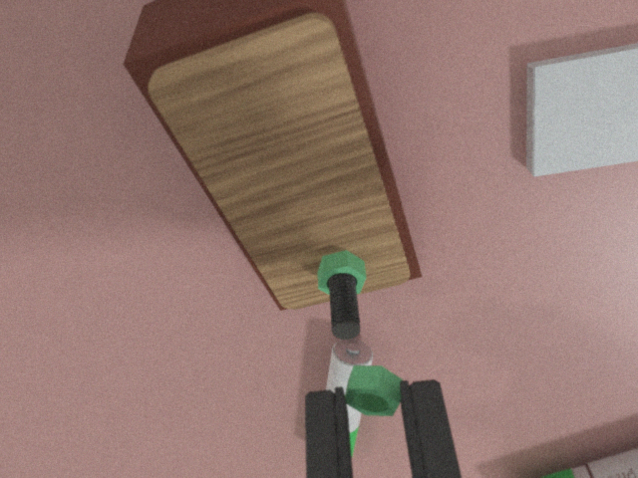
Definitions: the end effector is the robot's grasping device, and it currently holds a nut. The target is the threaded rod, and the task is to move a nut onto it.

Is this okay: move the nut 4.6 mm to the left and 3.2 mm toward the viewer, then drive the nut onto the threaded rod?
Not yet. Swing the nut's rear end 15° to the right, pivoting on its leading end. Then make that move, and push it straight on.
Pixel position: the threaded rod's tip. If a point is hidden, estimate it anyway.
[346, 331]
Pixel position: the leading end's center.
[375, 378]
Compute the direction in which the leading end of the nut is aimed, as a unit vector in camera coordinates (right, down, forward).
[0.23, -0.69, 0.68]
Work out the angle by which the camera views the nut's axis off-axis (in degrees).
60°
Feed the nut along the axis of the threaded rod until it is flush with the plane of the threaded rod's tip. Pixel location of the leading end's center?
[370, 338]
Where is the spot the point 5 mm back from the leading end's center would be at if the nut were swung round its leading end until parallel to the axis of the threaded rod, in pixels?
[378, 402]
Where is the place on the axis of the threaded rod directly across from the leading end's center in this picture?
[349, 372]
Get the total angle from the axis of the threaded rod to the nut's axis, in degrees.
15°
